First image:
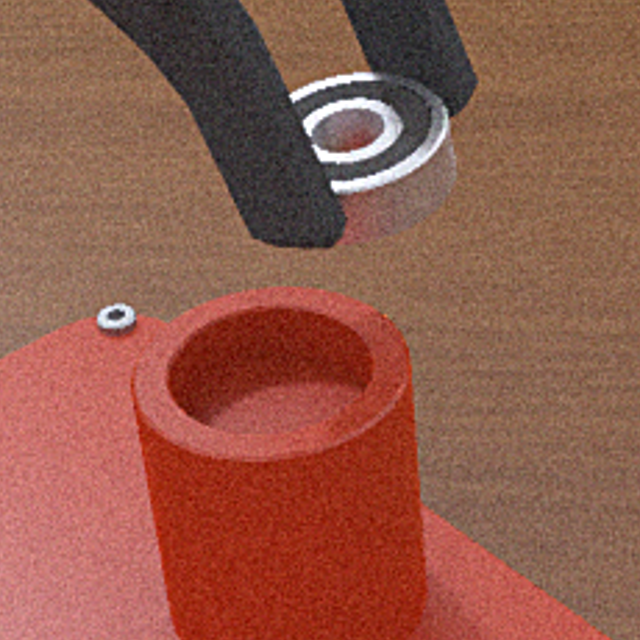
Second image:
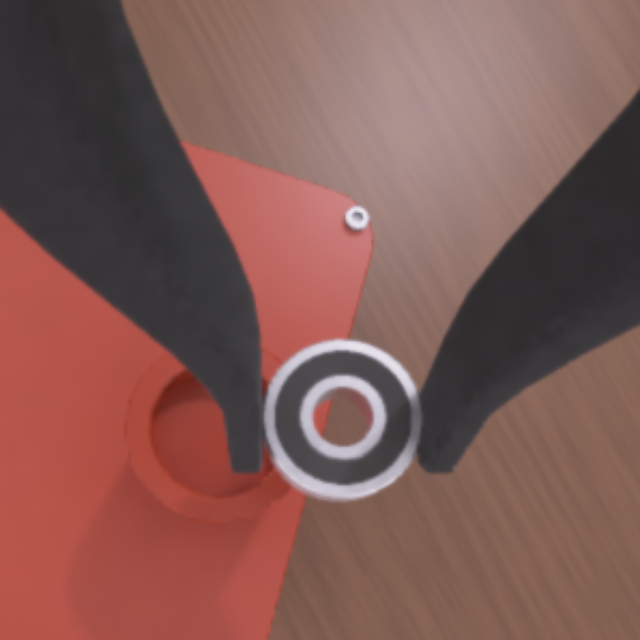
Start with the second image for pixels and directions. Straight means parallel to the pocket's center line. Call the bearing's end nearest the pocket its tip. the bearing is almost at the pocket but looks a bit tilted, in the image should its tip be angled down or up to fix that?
its tip should be angled up.

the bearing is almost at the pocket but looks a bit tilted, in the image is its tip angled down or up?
its tip is angled down.

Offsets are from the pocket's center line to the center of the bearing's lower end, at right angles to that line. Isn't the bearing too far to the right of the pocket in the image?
Yes

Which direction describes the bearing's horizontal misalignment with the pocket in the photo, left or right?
Right

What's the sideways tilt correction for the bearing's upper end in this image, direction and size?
Right, 6°

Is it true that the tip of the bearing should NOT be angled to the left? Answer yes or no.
no

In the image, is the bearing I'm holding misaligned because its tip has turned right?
Yes

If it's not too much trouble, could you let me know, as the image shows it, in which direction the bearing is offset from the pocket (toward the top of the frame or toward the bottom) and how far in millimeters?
Toward the bottom of the frame, 1.8 mm

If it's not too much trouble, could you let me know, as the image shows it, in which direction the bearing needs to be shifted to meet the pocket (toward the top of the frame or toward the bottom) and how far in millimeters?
Toward the top of the frame, 1.8 mm
